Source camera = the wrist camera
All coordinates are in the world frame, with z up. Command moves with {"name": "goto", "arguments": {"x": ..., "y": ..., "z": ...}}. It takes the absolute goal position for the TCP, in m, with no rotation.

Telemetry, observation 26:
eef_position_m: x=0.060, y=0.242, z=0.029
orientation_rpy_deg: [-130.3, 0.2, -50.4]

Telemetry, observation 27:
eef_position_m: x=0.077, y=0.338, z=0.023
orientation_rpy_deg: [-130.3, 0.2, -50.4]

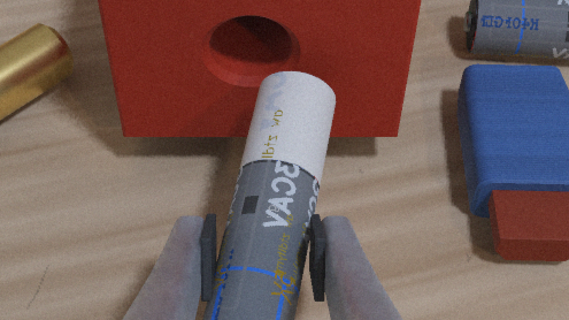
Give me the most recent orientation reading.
[-130.3, 0.2, -50.4]
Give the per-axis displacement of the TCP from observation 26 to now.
x=0.017, y=0.096, z=-0.006
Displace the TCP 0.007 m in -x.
{"name": "goto", "arguments": {"x": 0.070, "y": 0.338, "z": 0.023}}
